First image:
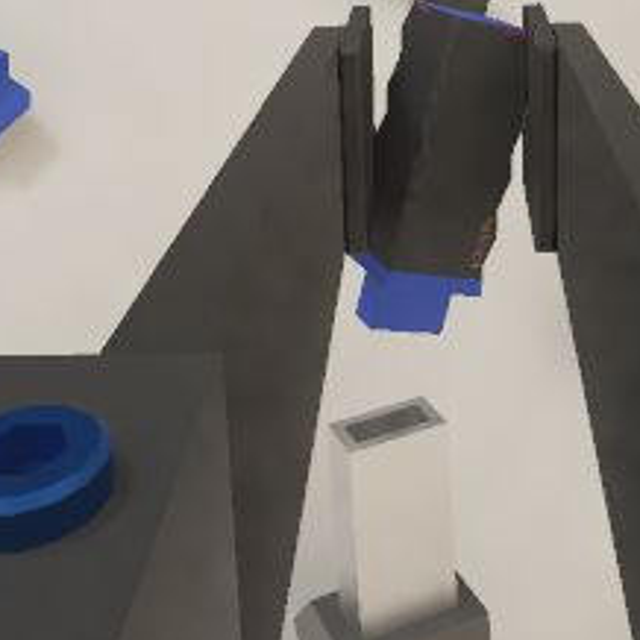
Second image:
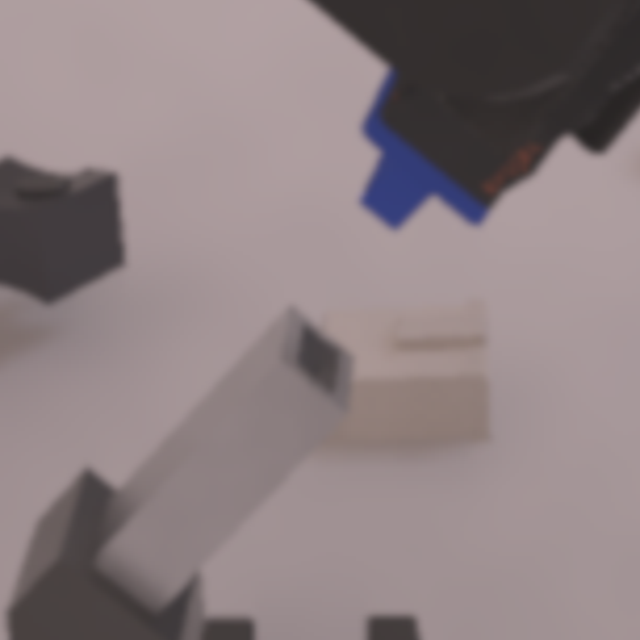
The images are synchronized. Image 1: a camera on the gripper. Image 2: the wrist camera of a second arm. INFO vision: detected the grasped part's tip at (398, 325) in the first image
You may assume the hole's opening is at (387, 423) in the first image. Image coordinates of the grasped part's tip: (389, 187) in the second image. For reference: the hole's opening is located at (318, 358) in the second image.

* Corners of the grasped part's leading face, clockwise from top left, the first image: (356, 315), (425, 321), (439, 334), (369, 329)
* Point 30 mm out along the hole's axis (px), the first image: (372, 168)
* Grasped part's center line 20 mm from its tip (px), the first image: (444, 145)
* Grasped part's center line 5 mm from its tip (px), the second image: (429, 147)
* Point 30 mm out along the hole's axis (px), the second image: (584, 76)
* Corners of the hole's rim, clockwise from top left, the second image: (303, 321), (340, 352), (334, 396), (295, 364)
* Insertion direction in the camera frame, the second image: [-0.65, 0.67, 0.37]
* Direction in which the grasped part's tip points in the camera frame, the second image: [-0.58, 0.51, 0.64]
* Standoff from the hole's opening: 14.0 mm
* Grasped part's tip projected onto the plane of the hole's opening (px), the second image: (269, 316)
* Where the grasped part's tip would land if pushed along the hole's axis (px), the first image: (404, 445)
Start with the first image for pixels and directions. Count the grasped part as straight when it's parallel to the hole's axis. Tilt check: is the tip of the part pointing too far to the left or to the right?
left
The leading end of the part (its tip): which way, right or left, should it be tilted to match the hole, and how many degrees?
Right, 18°
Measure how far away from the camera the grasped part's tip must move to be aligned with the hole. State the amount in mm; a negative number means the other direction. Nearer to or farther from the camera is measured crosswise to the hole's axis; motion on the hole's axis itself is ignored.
4.7
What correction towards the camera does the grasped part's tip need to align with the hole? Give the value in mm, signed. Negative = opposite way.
-4.7
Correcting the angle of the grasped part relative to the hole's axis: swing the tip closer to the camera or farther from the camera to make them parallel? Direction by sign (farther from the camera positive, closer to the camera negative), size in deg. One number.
6
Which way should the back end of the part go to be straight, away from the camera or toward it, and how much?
Toward the camera, 6 degrees.
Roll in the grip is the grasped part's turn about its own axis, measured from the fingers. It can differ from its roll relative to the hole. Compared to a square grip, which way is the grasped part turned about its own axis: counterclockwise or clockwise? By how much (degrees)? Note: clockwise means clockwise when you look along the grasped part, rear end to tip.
28° counterclockwise
